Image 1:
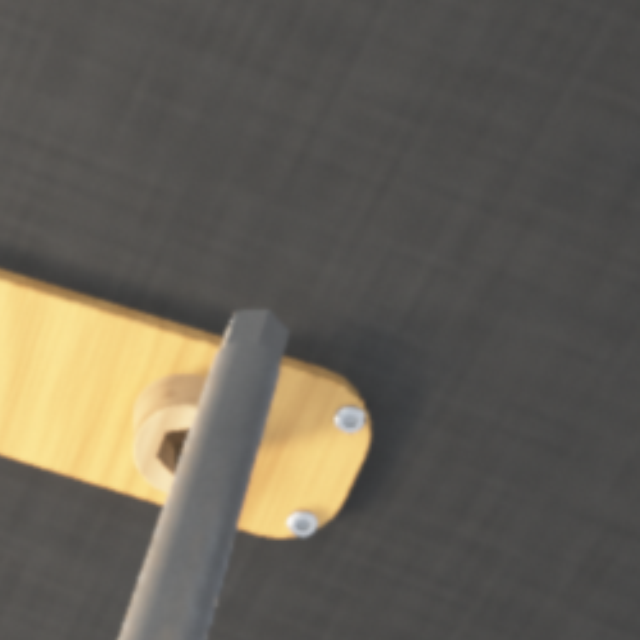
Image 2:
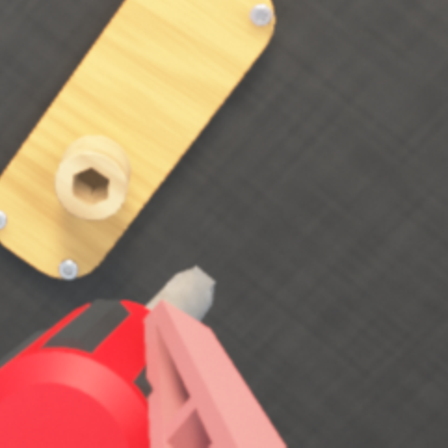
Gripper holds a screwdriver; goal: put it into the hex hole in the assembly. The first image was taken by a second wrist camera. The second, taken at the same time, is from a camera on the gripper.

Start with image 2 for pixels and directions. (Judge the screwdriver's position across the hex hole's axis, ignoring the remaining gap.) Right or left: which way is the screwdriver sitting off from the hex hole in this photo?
right
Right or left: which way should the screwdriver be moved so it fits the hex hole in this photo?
left
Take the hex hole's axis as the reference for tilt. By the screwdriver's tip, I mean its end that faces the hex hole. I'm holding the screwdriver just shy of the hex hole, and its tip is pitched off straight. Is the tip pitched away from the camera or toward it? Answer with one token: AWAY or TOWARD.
AWAY
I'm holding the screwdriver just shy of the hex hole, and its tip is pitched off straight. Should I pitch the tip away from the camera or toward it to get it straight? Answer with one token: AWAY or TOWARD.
TOWARD
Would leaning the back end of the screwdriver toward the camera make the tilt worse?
Yes
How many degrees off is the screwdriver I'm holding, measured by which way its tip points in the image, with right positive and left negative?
9°
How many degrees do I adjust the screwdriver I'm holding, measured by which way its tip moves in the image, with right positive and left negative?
-9°
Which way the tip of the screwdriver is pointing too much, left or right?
It points too much to the right.
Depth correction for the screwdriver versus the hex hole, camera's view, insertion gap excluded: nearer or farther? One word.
nearer
